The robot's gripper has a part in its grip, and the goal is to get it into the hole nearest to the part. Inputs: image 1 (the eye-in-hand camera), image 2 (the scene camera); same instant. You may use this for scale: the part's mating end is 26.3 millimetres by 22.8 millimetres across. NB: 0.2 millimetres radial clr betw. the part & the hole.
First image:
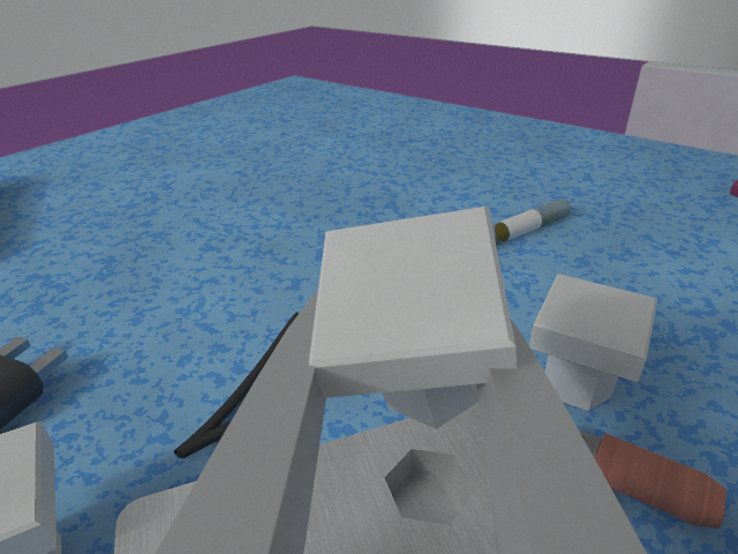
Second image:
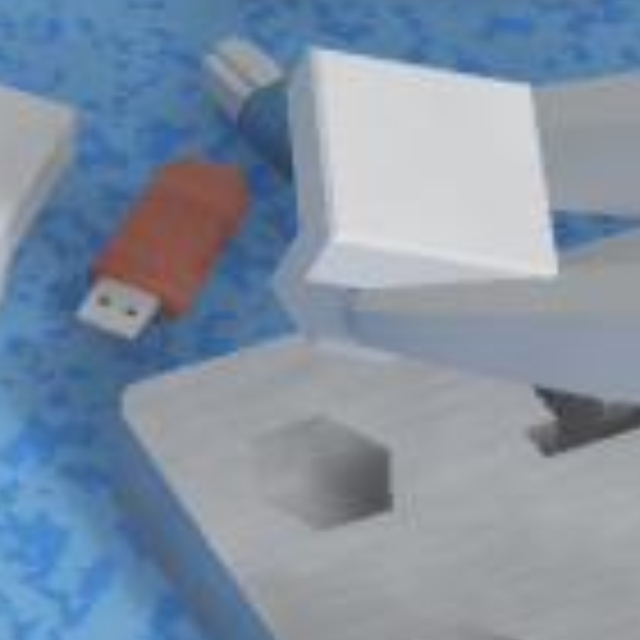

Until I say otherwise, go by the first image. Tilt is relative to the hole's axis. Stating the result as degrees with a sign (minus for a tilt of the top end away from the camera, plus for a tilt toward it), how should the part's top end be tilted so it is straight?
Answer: -14.4°
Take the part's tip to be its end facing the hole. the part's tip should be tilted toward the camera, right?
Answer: yes
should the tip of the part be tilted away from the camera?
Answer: no
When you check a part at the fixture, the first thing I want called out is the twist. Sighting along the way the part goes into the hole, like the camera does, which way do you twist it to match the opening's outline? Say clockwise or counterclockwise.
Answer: counterclockwise
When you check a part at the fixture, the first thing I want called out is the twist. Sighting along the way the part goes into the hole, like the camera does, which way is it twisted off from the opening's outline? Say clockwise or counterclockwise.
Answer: clockwise
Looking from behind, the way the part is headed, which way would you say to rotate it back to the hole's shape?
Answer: Counterclockwise.
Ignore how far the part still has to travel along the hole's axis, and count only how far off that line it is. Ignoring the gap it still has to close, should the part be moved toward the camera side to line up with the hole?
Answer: Yes
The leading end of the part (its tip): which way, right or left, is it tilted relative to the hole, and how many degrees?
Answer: Right, 9.7°
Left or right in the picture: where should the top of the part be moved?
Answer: Right
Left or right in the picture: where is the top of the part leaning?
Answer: Left
